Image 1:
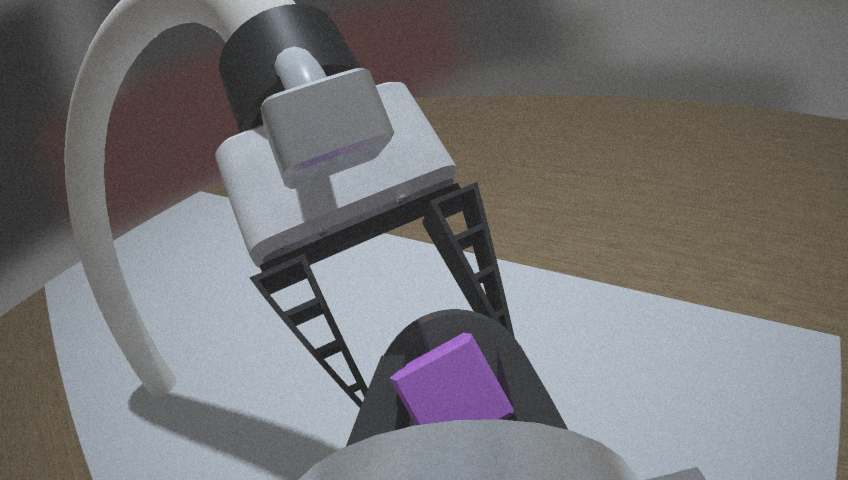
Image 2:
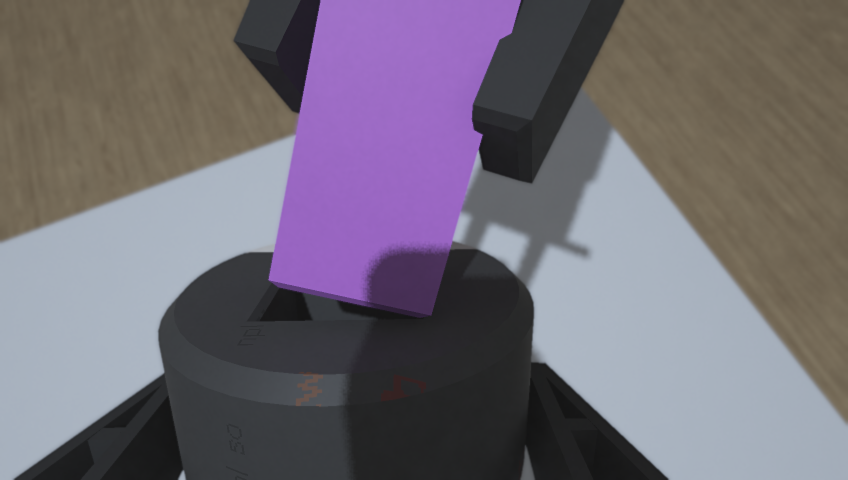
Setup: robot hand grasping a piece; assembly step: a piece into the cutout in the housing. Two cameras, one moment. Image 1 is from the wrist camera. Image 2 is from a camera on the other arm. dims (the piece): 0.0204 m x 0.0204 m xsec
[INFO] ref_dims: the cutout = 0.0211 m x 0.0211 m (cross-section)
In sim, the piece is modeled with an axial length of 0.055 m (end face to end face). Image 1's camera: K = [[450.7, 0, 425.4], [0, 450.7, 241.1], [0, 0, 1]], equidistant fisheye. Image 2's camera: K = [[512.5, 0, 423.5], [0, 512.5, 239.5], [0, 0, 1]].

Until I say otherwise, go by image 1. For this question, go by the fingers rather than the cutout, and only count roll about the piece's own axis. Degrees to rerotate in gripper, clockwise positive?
+24°
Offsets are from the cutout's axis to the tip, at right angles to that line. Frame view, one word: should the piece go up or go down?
down
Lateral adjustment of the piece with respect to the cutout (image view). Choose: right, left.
Right
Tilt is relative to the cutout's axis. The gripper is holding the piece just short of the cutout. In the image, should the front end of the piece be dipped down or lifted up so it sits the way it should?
down
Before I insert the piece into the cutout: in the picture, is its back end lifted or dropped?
Dropped
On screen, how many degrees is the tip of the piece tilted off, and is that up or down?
9°, up
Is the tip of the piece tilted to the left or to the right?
The tip is tilted to the right.
